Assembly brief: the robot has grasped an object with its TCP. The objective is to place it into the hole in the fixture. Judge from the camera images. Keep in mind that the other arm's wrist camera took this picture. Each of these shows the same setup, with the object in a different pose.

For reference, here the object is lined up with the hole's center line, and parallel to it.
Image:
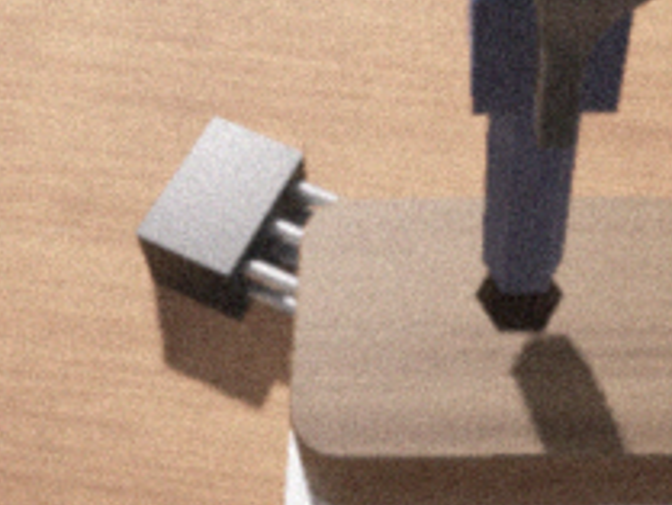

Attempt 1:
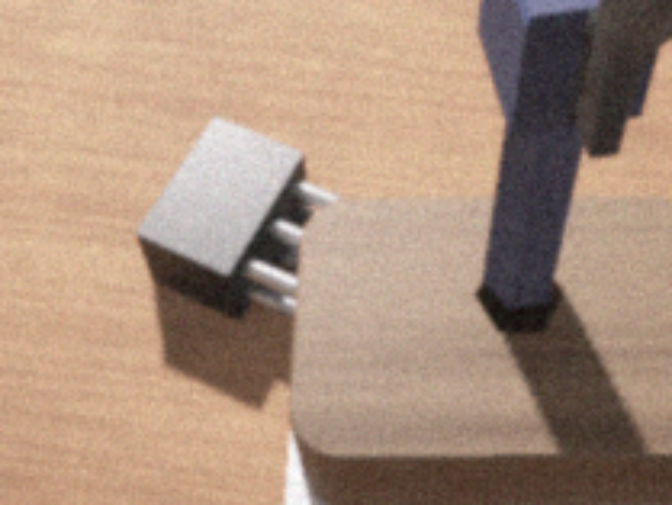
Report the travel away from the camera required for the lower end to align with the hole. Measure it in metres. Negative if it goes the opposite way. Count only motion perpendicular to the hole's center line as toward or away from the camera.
-0.0024

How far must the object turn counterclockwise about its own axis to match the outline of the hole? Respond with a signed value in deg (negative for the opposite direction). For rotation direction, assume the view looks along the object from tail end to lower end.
-12

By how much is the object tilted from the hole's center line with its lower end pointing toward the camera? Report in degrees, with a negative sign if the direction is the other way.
2
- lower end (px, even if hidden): (519, 275)
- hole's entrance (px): (519, 294)
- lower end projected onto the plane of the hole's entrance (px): (518, 281)

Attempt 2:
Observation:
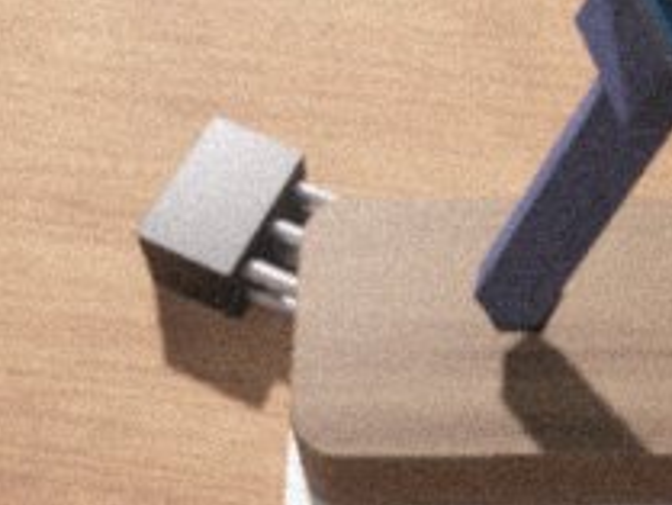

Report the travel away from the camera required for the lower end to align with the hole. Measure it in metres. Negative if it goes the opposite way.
0.0046

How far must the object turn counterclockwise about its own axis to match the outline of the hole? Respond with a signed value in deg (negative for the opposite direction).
-16

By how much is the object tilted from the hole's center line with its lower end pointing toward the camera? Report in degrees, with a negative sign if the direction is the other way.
10
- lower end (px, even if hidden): (507, 296)
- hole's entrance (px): (519, 294)
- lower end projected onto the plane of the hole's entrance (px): (505, 319)

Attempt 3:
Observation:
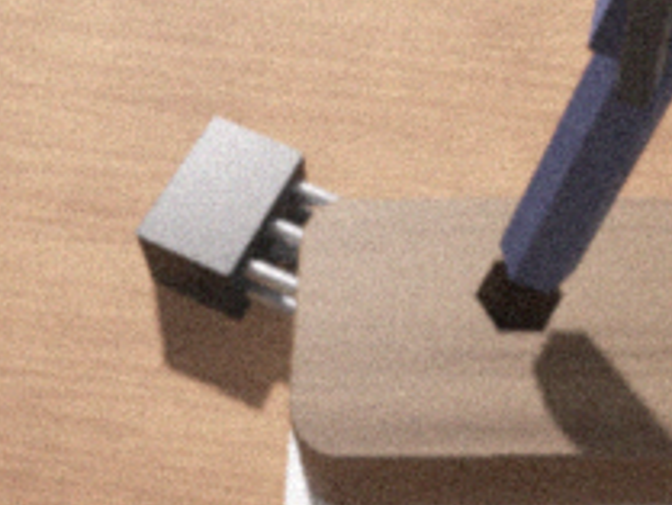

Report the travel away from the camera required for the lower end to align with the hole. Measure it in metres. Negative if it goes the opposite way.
-0.0004

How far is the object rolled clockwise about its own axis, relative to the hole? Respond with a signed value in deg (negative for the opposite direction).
15

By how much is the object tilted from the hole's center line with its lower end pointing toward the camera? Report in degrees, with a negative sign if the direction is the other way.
8
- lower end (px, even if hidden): (535, 260)
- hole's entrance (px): (519, 294)
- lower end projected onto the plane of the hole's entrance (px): (532, 294)

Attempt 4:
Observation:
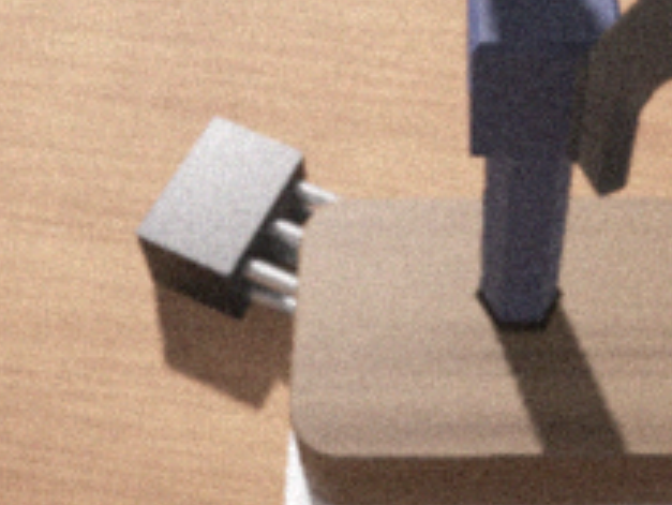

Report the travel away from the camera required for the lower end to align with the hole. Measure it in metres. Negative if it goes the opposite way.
-0.0001

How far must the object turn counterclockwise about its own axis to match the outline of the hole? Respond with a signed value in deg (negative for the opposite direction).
0

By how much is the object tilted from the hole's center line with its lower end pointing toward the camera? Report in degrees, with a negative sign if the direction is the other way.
0
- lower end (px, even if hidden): (518, 289)
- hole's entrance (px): (519, 294)
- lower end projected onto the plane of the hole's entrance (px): (518, 294)

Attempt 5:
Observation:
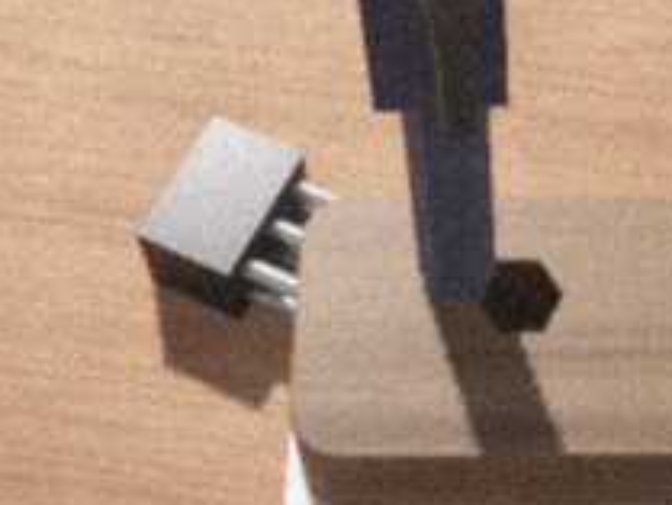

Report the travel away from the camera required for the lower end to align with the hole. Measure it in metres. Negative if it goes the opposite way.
-0.0024

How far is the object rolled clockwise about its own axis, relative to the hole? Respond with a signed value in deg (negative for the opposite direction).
0

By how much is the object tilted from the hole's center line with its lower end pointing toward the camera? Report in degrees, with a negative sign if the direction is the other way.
4
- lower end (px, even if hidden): (458, 273)
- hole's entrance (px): (519, 294)
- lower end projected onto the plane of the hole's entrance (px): (458, 277)

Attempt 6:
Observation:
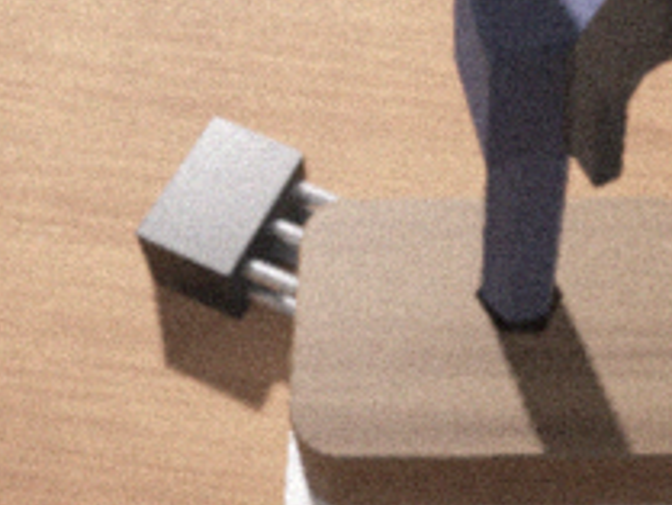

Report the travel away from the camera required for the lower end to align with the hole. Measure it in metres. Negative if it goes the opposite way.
-0.0008

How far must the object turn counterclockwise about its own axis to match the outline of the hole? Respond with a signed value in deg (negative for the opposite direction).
-12

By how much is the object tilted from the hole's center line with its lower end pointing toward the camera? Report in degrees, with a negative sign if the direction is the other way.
0
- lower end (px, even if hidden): (518, 288)
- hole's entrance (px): (519, 294)
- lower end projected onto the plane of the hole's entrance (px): (518, 290)

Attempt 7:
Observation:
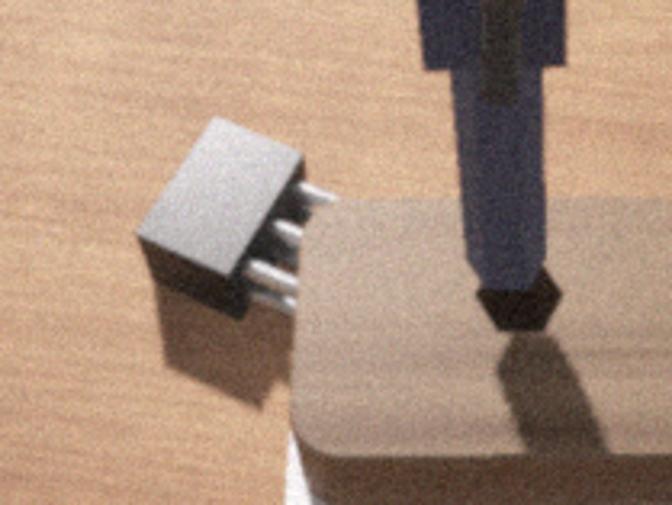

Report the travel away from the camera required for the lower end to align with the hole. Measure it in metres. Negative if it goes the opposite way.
0.0004

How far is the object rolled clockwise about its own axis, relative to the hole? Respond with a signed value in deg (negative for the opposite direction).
1

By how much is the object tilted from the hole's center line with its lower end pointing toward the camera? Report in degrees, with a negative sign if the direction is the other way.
6
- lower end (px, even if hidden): (506, 260)
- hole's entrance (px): (519, 294)
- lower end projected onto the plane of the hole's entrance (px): (503, 295)
